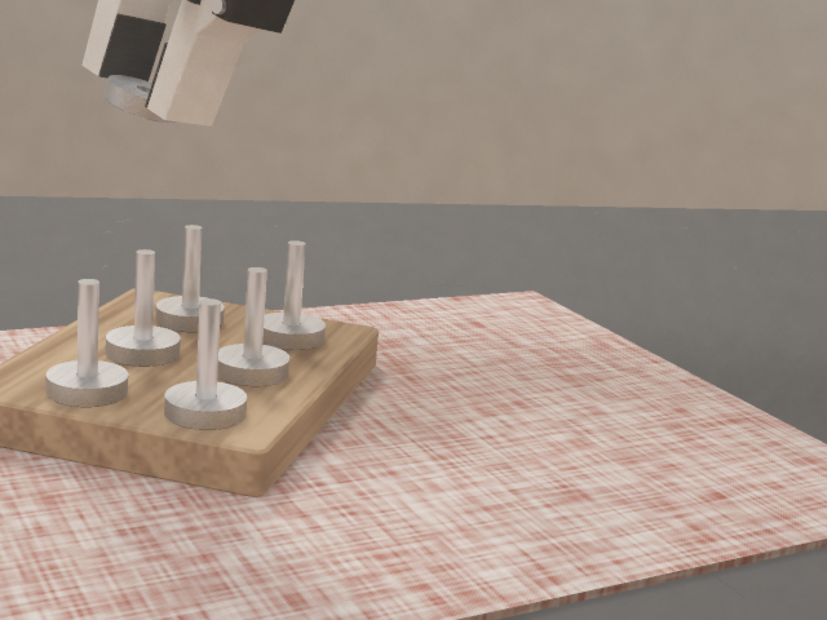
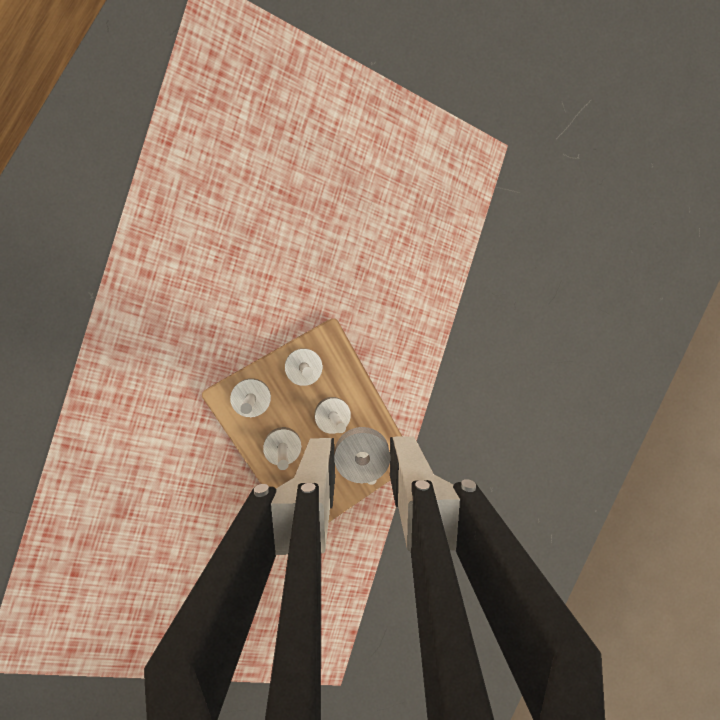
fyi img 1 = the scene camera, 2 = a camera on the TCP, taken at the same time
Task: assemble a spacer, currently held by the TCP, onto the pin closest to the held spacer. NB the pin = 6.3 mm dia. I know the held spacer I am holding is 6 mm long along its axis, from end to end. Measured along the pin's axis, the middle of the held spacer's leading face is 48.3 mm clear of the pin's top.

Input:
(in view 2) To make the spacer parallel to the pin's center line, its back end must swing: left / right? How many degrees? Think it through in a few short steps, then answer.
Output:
Leading end at (362, 451)
10 mm back along its center line: (362, 463)
If it were straight, that would be at (367, 459)
The difference has a component of 4.8 px left
At about 2.25 px/mm, that's 4.8 / 2.25 = 2.1 mm
Its back end leans asin(2.1 / 10) = 12° that way, so its leading end points right
=> right, 12°
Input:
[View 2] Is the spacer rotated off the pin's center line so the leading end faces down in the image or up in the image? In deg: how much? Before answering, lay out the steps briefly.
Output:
Leading end at (362, 451)
10 mm back along its center line: (362, 463)
If it were straight, that would be at (367, 459)
The difference has a component of 3.8 px down in the image
At about 2.25 px/mm, that's 3.8 / 2.25 = 1.7 mm
Its back end leans asin(1.7 / 10) = 10° that way, so its leading end points up in the image
=> up, 10°
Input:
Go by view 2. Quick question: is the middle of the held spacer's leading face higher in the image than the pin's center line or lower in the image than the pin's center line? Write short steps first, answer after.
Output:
Leading end at (362, 451), pin at (341, 428)
Gap along the axis ≈ 48.3 mm
Pushed straight on, it lands at (342, 423)
Its miss has a component of 4.2 px up in the image
Scale that way ≈ 1.62 px/mm
Offset = 4.2 / 1.62 = 2.6 mm
=> higher
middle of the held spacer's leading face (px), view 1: (141, 107)
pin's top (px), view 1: (145, 252)
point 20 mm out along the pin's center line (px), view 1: (147, 193)
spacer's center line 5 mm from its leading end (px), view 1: (145, 93)
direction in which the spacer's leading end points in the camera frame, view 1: [-0.36, 0.88, 0.30]
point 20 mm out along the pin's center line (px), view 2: (347, 438)
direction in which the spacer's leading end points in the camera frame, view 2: [-0.02, -0.25, 0.97]
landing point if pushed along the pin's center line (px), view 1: (137, 252)
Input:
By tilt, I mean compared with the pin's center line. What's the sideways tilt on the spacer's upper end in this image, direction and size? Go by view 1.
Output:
Right, 15°
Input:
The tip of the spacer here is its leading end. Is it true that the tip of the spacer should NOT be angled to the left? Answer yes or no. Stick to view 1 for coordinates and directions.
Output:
yes
